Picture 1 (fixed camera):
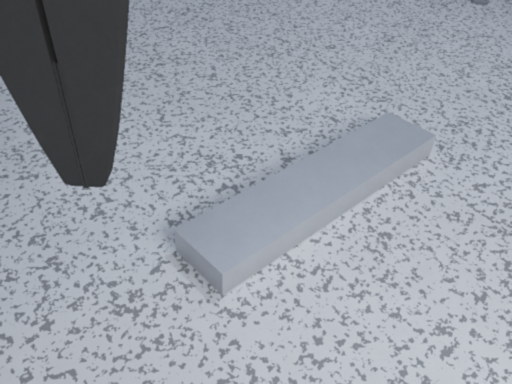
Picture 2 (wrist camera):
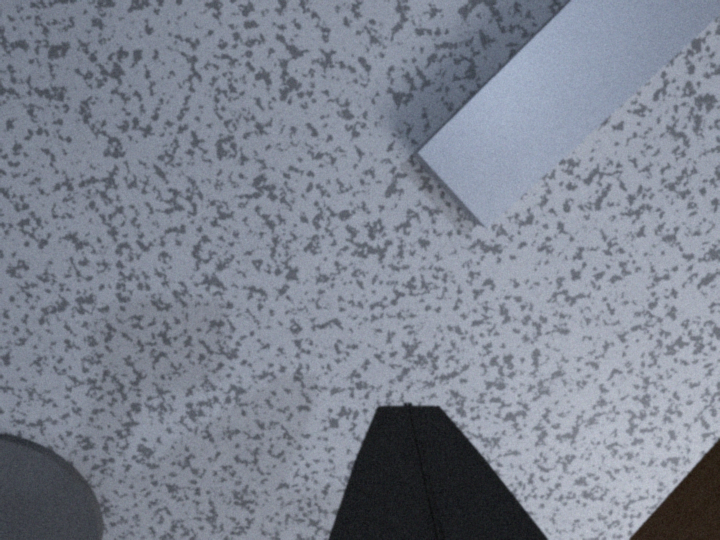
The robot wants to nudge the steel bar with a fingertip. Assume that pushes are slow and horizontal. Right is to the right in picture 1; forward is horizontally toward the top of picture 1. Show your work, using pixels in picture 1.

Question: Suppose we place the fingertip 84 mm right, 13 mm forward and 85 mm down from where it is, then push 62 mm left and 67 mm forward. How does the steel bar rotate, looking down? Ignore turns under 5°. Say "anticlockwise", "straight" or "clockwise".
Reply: Center of mass: (321, 186)
Path: (318, 316) to (196, 211)
Looking along the push, its line passes 71 mm left of the center of mass.
Pushing on the left turns it clockwise.
Answer: clockwise
